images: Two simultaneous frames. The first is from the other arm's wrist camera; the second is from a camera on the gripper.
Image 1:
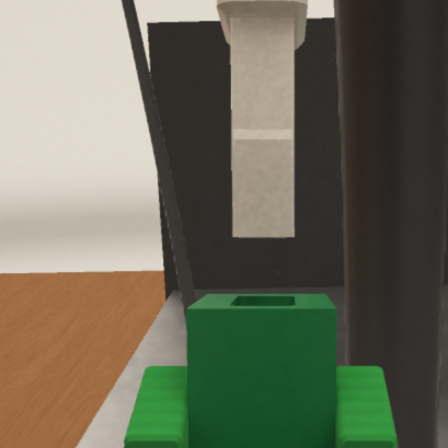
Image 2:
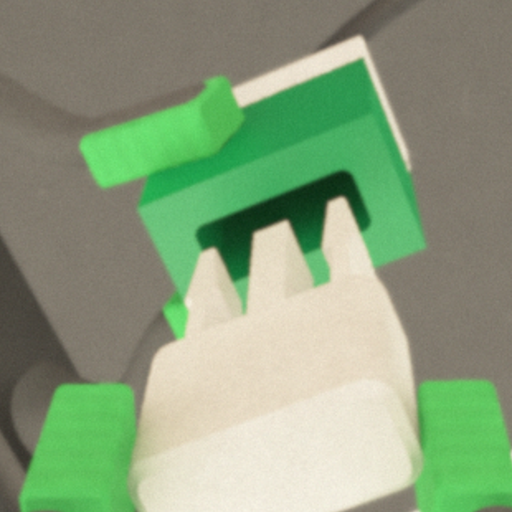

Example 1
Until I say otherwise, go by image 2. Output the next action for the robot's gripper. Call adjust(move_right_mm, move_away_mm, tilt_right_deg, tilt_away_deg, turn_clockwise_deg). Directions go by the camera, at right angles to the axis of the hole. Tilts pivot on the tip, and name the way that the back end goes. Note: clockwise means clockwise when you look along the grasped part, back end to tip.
adjust(-0.2, 0.0, 0, 0, 0)
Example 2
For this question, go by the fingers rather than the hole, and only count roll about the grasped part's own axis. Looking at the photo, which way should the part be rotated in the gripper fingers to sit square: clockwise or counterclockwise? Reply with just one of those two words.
clockwise
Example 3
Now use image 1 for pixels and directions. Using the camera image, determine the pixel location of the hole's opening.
x=264, y=300
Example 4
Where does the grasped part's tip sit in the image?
x=265, y=237
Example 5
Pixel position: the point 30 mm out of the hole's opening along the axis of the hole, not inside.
x=263, y=51
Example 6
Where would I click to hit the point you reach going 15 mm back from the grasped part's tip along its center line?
x=264, y=112
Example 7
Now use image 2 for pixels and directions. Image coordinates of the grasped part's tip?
x=284, y=254
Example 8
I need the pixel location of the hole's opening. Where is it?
x=283, y=228
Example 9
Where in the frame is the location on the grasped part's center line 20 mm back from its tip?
x=280, y=333
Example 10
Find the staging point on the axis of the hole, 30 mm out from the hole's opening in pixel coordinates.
x=278, y=343
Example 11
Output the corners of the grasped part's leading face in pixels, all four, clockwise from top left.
x=199, y=254, x=343, y=196, x=368, y=255, x=226, y=310
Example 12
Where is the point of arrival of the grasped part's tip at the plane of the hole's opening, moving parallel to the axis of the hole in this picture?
x=285, y=228
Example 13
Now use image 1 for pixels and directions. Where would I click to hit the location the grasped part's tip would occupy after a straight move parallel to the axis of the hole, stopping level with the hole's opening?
x=265, y=300
